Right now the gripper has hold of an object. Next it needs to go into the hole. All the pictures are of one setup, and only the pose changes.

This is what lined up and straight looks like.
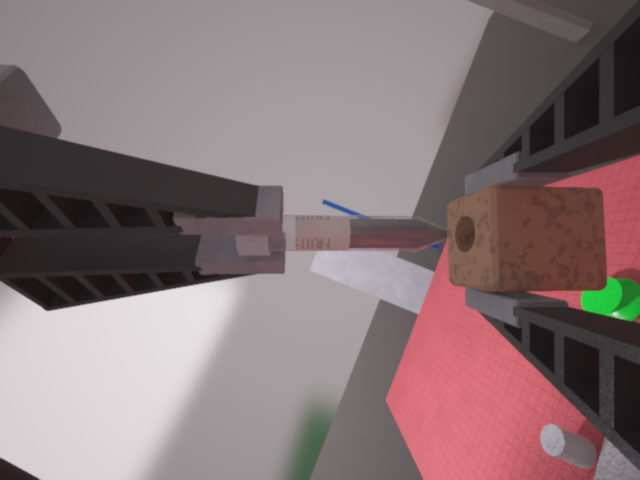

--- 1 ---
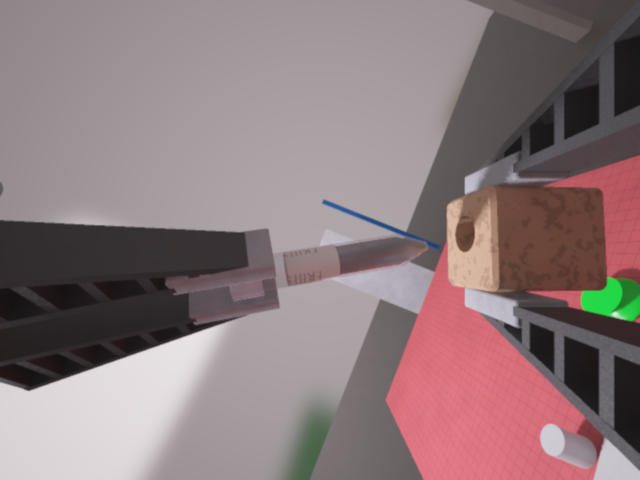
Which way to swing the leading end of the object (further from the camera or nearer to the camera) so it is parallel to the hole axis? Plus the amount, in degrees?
7° nearer
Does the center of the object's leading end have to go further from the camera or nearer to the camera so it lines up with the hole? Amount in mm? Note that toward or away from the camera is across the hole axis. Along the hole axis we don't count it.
9.5 mm nearer
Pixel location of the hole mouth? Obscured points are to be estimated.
(464, 234)
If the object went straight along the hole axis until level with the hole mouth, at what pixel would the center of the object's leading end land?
(452, 245)

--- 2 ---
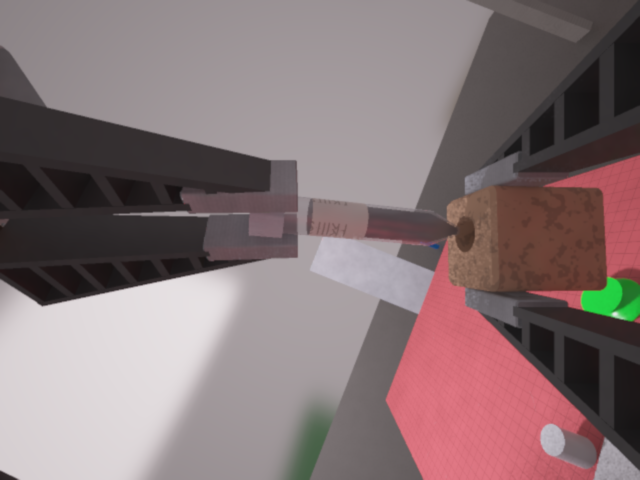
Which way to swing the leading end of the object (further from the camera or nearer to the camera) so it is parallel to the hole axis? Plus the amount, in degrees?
6° nearer
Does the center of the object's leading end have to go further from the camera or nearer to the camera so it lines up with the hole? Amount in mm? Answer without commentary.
1.1 mm nearer
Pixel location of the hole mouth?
(464, 234)
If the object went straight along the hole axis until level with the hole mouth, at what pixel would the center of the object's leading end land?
(463, 231)

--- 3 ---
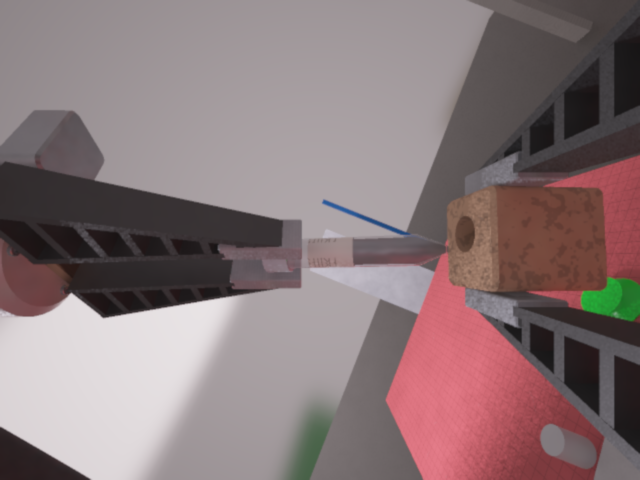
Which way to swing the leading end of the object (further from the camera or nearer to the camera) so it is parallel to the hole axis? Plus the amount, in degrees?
15° further
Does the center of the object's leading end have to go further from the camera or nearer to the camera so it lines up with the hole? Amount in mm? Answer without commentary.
9.2 mm nearer
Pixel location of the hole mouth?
(464, 234)
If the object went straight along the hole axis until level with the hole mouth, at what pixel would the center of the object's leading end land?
(453, 249)

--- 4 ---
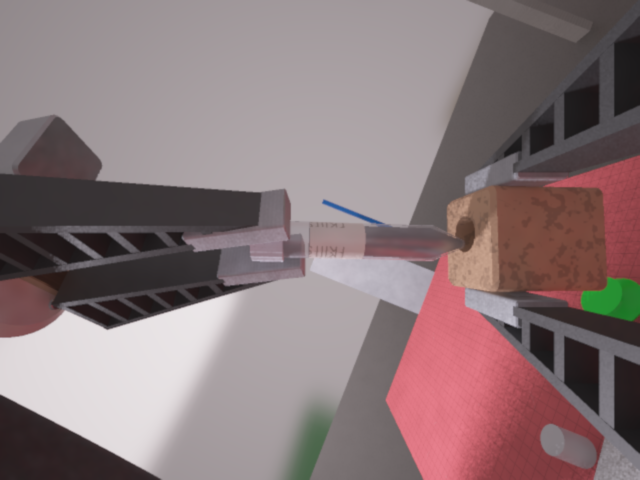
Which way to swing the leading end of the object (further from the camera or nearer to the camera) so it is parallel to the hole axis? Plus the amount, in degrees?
0°
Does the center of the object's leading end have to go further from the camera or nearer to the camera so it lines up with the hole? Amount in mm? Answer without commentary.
2.1 mm further
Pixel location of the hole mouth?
(464, 234)
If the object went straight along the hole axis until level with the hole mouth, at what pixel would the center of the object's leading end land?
(467, 244)

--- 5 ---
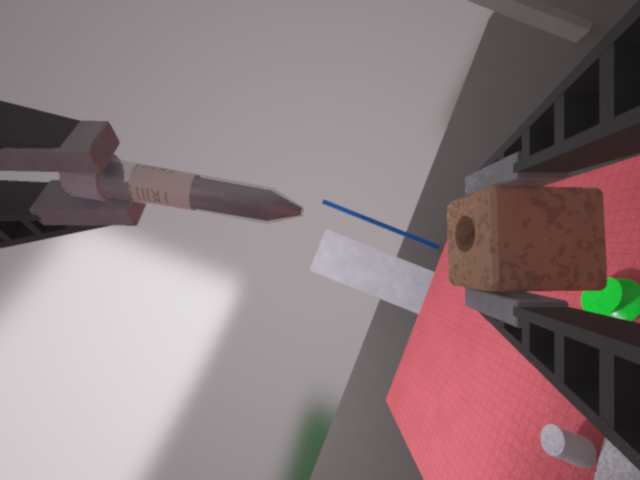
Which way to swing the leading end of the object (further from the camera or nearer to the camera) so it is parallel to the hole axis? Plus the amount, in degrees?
2° nearer
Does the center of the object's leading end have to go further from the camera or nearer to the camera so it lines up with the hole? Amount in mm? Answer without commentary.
0.1 mm further
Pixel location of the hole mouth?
(464, 234)
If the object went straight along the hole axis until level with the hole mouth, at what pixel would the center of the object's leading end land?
(465, 213)

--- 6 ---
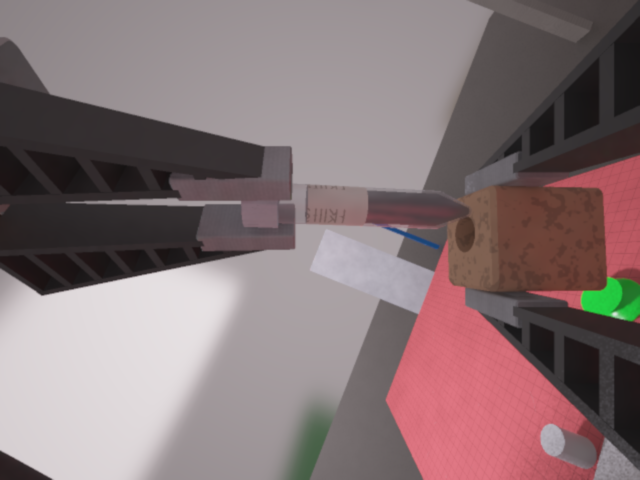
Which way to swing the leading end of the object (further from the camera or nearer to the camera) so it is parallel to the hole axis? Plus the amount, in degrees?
2° nearer
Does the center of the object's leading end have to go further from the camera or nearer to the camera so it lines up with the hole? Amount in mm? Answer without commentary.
8.6 mm further
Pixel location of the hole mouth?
(464, 234)
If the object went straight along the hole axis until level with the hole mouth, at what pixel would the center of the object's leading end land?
(477, 211)

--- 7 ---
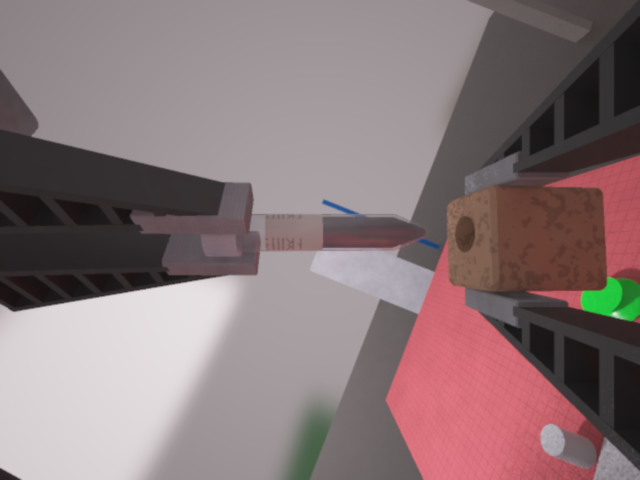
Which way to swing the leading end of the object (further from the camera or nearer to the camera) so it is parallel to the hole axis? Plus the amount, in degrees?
0°
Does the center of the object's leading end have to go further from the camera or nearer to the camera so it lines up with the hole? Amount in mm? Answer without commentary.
4.4 mm further
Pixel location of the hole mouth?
(464, 234)
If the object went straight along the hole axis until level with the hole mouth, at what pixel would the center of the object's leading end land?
(470, 232)
